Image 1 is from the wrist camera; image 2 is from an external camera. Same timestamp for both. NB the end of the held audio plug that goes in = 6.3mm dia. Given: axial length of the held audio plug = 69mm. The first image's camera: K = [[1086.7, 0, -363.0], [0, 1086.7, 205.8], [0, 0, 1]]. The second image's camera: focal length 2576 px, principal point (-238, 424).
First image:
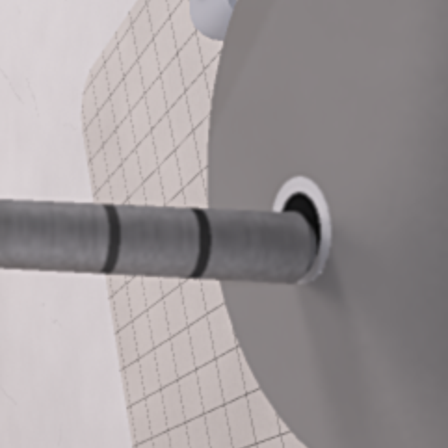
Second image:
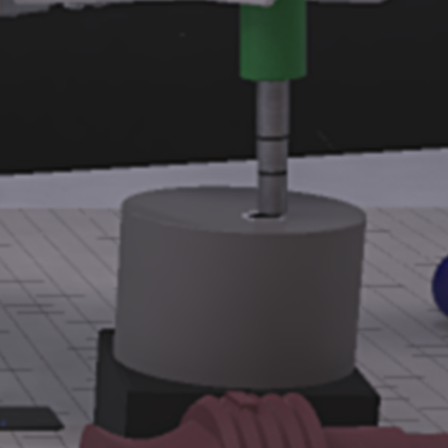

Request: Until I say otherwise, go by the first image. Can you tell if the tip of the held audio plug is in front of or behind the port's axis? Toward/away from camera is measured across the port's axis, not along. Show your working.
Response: The first image: leading end at (303, 248), port at (299, 230)
The second image: leading end at (272, 214), port at (263, 216)
Let g be the gap along the axis, d the offset away from the first image's camera, and s the offset downward in the first image
s ≈ 1.6 mm
In the first image it looks -0.2 mm out along the axis: 0.88 g + 0.48 d = -0.2
In the second image it looks 0.5 mm out along the axis: 0.98 g - 0.19 d - 0.01 s = 0.5
Solving: g = 0.3 mm, d = -1.0 mm
Answer: In front

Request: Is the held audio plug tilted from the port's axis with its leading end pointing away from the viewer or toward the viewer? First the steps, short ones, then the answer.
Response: If it were straight, the held audio plug would be seen about 61° from end-on
It's seen about 64° from end-on
Its back end leans 64 - 61 = 3° away from the viewer, so its leading end points toward the viewer
Answer: Toward

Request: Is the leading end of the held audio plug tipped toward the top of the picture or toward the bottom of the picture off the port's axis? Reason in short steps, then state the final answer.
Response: Leading end at (303, 248)
20 mm back along its center line: (68, 237)
If it were straight, that would be at (72, 250)
The difference has a component of 13.3 px toward the top of the picture
At about 11.19 px/mm, that's 13.3 / 11.19 = 1.2 mm
Its back end leans asin(1.2 / 20) = 3° that way, so its leading end points toward the bottom of the picture
Answer: Down
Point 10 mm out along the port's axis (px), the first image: (184, 231)
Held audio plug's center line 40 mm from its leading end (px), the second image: (273, 26)
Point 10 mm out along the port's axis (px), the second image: (267, 170)
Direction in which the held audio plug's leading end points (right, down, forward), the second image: [0.06, 0.95, 0.31]
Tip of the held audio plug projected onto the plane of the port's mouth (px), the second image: (272, 216)
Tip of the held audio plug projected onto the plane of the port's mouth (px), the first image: (307, 248)

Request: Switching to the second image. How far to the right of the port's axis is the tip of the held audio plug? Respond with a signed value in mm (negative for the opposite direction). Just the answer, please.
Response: 1.7

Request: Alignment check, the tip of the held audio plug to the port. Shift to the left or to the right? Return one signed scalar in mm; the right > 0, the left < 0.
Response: -1.7

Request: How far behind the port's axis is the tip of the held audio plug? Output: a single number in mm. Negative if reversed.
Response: 1.0

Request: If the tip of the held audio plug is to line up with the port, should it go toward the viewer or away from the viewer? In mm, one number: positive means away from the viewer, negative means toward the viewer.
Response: -1.0

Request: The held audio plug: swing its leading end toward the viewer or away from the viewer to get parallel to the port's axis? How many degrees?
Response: Toward, 3°

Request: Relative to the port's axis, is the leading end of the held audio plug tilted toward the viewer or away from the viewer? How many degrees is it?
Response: Away, 3°
